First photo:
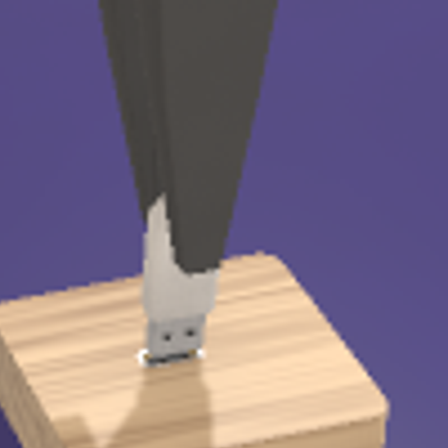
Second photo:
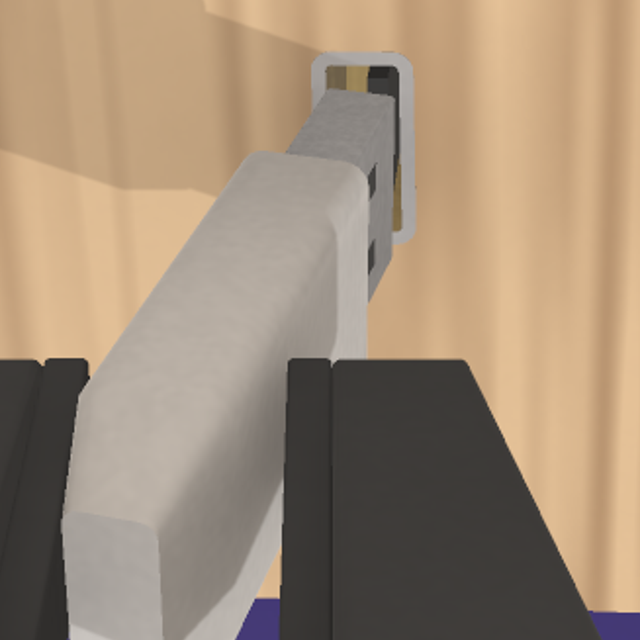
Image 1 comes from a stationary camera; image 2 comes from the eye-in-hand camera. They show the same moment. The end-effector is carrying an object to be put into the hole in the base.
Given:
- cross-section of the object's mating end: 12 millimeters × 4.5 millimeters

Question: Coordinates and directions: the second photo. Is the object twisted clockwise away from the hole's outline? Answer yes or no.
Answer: Yes

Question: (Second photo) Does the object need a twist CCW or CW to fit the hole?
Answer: It needs a 2° twist CCW.

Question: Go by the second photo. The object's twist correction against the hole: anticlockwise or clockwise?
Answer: The twist correction is anticlockwise.

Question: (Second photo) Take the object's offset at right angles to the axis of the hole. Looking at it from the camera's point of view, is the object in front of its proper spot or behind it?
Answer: behind

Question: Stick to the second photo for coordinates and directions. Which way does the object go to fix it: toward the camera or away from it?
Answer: Toward the camera, 1 mm.

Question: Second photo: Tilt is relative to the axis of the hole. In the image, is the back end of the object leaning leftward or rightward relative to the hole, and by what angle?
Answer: Leftward, 10°

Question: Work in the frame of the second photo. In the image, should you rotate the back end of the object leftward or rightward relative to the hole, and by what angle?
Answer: Rightward, 10°

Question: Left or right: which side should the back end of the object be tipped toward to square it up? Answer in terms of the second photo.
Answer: Right
